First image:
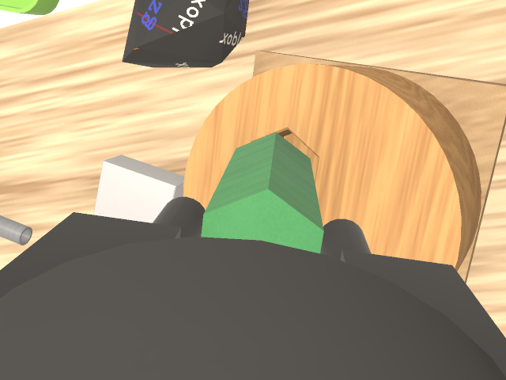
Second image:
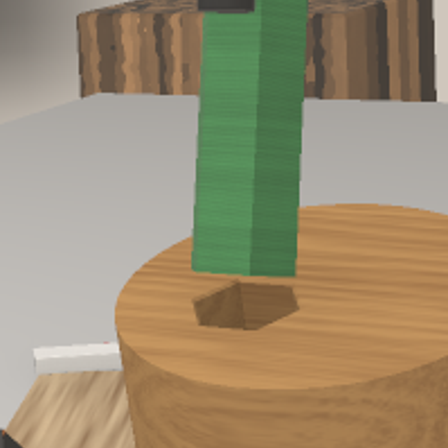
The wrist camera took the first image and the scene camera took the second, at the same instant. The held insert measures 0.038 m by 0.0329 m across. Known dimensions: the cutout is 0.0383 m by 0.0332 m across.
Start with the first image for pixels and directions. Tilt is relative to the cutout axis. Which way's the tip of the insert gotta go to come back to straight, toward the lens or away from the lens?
Toward
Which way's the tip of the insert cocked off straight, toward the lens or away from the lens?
Away
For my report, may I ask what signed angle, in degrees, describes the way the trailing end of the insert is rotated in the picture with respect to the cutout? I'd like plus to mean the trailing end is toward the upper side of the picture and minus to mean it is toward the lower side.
-12°
